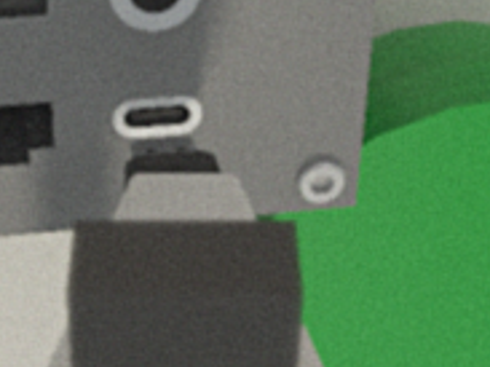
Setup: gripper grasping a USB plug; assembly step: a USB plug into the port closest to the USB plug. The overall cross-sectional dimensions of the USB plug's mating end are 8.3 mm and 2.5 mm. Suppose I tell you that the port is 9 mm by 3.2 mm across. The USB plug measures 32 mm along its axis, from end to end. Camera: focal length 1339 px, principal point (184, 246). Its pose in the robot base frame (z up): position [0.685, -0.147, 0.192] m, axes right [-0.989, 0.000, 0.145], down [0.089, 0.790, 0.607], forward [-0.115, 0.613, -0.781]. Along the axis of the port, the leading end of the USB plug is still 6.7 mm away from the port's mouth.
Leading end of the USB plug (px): (162, 145)
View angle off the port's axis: 33°
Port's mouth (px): (157, 116)
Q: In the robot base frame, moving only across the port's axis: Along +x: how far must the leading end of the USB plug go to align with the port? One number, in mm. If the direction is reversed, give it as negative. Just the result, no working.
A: 0
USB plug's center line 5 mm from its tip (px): (168, 165)
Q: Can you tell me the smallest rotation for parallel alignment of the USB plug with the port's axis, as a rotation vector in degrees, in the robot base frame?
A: [-4, 0, 0]
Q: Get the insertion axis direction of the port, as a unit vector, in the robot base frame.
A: [0.00, 0.00, -1.00]
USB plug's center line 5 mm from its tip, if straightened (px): (168, 167)
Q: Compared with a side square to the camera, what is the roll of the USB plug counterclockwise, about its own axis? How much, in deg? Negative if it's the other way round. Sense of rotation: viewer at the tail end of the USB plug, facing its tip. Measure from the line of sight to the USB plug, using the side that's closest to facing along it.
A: -12
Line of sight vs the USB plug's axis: 30°
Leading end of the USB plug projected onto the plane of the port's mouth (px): (155, 116)
